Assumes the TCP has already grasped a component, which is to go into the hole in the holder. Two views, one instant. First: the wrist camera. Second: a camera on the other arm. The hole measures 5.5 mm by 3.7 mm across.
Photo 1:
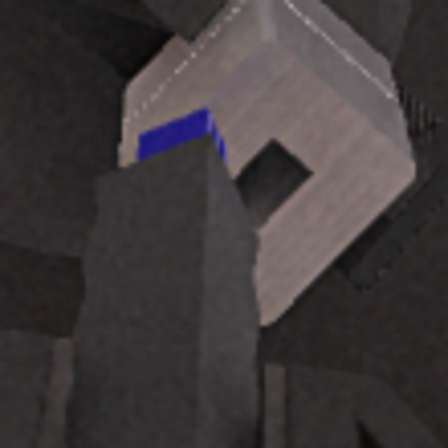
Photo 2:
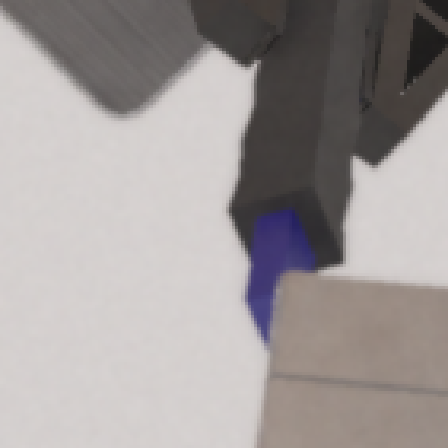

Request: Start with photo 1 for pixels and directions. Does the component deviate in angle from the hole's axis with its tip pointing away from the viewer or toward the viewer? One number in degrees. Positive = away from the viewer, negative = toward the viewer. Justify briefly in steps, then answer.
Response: If it were straight, the component would be seen about 18° from end-on
It's seen about 20° from end-on
Its tail end leans 20 - 18 = 2° away from the viewer, so its tip points toward the viewer
Answer: -2
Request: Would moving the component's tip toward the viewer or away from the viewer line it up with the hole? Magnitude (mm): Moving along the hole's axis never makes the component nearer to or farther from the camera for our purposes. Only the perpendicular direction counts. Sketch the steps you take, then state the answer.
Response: Photo 1: tip at [182, 139], hole at [265, 183]
Photo 2: tip at [273, 322], hole at [369, 374]
Let g be the gap along the axis, d the offset away from photo 1's camera, and s the offset to the right in photo 1
s ≈ -5.4 mm
In photo 1 it looks -3.2 mm out along the axis: 0.33 g + 0.94 d + 0.04 s = -3.2
In photo 2 it looks 3.3 mm out along the axis: 0.54 g + 0.58 d - 0.6 s = 3.3
Solving: g = 5.7 mm, d = -5.2 mm
Answer: away, 5.2 mm
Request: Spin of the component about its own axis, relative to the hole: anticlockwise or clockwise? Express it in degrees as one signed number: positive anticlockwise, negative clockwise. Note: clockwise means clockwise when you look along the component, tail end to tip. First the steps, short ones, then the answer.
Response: Across its tip, its midline runs from [148, 153] to [216, 126]
Matched to the hole, that would run from [157, 165] to [207, 114]
So it's rolled about 24° clockwise
Answer: -24
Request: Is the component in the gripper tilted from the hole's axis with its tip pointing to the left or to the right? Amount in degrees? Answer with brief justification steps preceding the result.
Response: Tip at [182, 139]
30 mm back along its center line: [169, 330]
If it were straight, that would be at [181, 314]
The difference has a component of 12.7 px to the left
At about 18.44 px/mm, that's 12.7 / 18.44 = 0.7 mm
Its tail end leans asin(0.7 / 30) = 1° that way, so its tip points to the right
Answer: right, 1°
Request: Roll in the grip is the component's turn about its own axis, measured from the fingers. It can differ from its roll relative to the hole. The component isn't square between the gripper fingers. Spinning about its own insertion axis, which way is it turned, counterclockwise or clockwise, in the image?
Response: counterclockwise
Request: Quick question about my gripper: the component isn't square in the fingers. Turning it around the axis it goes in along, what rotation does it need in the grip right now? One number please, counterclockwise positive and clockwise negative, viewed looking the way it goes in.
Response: -30°
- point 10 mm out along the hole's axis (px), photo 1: [270, 235]
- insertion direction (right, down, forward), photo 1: [0.08, -0.17, 0.98]
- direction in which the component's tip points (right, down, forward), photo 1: [0.11, -0.20, 0.97]
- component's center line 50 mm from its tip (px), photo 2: [317, 31]
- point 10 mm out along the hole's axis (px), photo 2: [373, 302]
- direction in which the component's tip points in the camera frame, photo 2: [-0.12, 0.44, -0.89]
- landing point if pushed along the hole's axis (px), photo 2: [267, 362]
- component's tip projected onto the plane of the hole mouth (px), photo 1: [182, 114]
